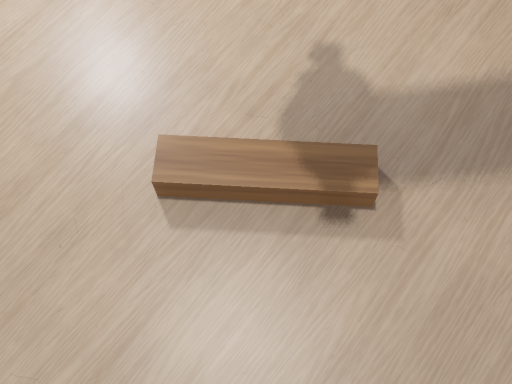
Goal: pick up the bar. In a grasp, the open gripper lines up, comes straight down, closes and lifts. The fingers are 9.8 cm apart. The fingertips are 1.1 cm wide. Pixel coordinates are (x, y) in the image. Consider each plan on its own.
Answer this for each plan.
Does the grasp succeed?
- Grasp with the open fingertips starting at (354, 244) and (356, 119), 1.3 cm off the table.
Yes.
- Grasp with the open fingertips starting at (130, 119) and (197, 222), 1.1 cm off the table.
No.
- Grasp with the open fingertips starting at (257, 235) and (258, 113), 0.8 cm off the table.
Yes.
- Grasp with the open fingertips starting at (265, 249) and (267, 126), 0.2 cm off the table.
Yes.
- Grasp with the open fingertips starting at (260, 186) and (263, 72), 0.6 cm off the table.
No.
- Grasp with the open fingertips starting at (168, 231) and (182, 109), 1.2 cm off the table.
Yes.
